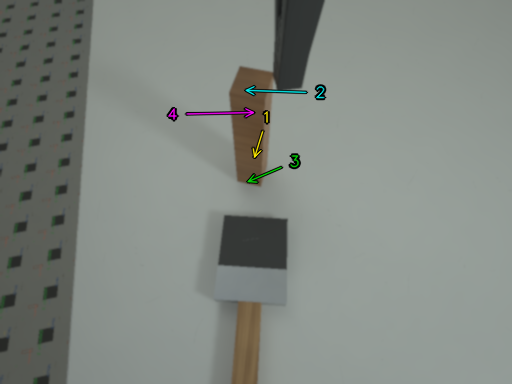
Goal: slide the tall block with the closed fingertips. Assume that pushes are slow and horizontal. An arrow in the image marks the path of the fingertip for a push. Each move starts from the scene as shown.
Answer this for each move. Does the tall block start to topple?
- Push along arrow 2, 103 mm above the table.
Yes.
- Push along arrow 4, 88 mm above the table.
Yes.
